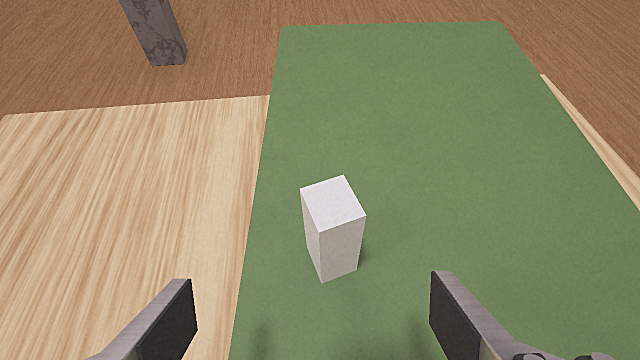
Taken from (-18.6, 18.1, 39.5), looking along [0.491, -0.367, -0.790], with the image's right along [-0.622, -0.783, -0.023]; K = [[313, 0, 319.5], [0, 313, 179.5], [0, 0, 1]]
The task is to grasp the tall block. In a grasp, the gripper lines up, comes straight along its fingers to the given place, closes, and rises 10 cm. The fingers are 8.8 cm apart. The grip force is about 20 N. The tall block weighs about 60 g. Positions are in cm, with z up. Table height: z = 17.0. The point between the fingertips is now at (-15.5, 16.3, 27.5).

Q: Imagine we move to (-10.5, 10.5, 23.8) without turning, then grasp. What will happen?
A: It's held firmly, and lifts cleanly.

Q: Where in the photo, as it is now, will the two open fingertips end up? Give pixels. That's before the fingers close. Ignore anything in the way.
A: (268, 195) and (411, 191)

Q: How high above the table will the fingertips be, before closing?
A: 6.8 cm
